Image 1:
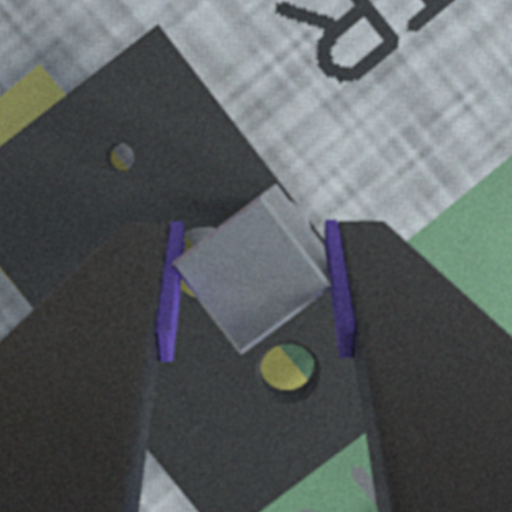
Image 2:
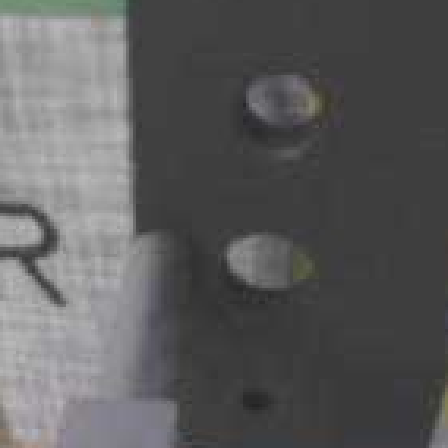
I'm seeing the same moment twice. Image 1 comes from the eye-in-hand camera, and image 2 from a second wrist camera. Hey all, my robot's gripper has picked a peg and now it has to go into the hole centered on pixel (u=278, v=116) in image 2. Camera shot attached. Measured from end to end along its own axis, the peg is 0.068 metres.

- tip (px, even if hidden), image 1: (283, 226)
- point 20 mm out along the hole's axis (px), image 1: (292, 398)

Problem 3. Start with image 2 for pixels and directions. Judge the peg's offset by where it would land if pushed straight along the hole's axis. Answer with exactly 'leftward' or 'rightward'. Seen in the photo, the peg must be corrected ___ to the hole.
rightward

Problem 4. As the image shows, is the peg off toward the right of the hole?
No
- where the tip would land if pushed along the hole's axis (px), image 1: (282, 225)

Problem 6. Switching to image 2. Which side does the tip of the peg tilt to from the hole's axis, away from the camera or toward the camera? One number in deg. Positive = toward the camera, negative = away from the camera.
2

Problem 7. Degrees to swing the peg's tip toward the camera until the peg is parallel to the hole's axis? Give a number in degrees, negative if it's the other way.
-2
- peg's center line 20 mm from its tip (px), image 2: (143, 340)

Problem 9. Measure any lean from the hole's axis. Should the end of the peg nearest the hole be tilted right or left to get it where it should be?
right

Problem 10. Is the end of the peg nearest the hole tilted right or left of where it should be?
left
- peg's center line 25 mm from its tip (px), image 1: (274, 240)
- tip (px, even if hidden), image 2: (160, 257)
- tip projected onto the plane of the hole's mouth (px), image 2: (162, 251)
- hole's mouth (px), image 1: (288, 372)
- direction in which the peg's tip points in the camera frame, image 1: [0.06, -0.10, 0.99]
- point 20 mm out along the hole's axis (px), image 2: (259, 192)

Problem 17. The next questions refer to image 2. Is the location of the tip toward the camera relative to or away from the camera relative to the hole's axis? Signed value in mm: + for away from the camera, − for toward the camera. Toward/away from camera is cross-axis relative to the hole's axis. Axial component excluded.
27

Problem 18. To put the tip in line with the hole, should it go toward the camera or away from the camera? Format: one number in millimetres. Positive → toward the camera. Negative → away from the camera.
27
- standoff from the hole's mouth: 2 mm
